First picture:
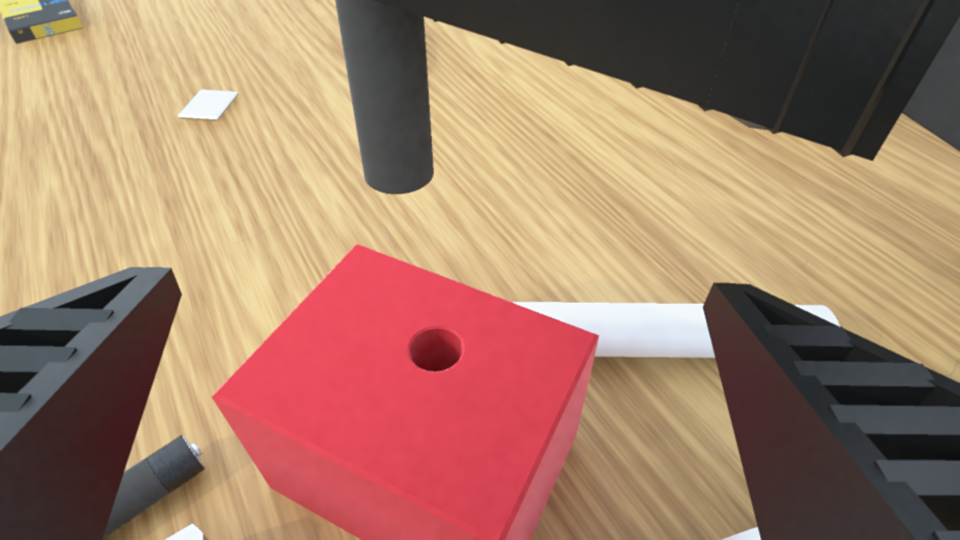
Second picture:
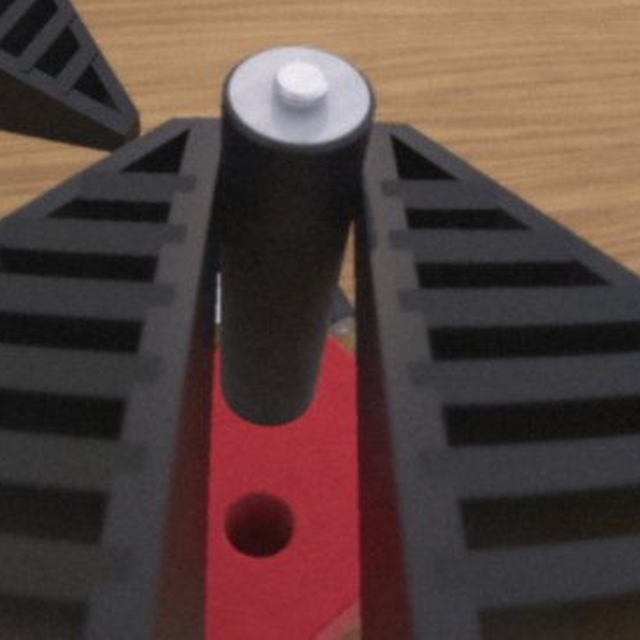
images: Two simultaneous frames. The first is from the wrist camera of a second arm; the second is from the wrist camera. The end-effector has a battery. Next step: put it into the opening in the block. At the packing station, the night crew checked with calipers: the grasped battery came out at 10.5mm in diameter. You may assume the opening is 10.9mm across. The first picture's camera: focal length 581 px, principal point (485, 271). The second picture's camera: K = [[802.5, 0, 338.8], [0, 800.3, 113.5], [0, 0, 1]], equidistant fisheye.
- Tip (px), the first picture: (399, 175)
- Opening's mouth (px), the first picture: (436, 348)
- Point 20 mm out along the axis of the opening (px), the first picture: (429, 283)
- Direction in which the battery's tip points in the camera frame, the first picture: [-0.01, 0.72, 0.70]
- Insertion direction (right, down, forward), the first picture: [0.00, 0.69, 0.73]
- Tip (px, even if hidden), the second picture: (268, 385)
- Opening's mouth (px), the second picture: (258, 525)
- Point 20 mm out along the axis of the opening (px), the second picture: (258, 481)
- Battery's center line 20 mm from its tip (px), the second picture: (278, 287)
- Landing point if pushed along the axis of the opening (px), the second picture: (265, 510)
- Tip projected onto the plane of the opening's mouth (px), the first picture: (422, 347)
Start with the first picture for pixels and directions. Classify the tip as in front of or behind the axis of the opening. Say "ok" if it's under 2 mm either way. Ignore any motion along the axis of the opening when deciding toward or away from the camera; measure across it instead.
ok
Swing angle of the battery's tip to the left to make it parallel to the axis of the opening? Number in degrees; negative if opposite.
-1
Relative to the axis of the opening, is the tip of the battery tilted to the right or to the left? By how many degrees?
1° left
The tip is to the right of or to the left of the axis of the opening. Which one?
Left
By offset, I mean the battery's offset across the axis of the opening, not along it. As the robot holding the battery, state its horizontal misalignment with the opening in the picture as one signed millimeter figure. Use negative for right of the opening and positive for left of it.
+3 mm
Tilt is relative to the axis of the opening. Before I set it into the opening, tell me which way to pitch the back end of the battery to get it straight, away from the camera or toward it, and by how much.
Toward the camera by 2°
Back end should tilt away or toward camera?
toward
